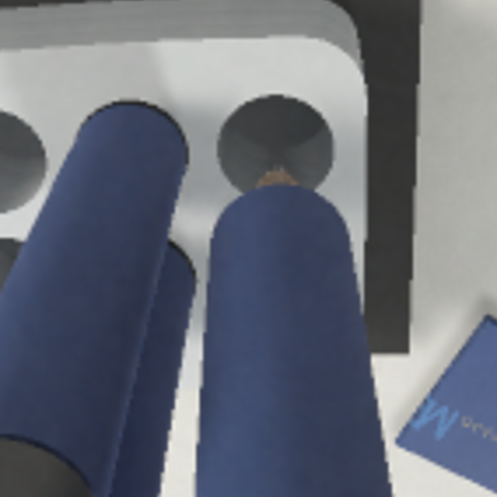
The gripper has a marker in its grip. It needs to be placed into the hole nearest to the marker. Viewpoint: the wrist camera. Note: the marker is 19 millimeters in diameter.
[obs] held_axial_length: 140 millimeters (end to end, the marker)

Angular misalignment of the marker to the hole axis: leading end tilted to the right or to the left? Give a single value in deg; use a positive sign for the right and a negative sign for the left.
-2

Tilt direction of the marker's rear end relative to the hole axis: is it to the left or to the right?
right

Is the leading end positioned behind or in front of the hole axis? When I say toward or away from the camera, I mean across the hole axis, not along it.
in front

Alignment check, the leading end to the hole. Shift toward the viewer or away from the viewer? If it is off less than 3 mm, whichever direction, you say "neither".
neither
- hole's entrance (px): (275, 149)
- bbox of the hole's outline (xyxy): [217, 95, 334, 202]
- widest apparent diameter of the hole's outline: 118 px
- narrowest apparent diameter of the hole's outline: 107 px
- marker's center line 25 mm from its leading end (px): (279, 235)
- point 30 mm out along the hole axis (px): (270, 220)
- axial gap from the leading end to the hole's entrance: 12.3 mm
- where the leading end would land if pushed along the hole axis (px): (278, 144)
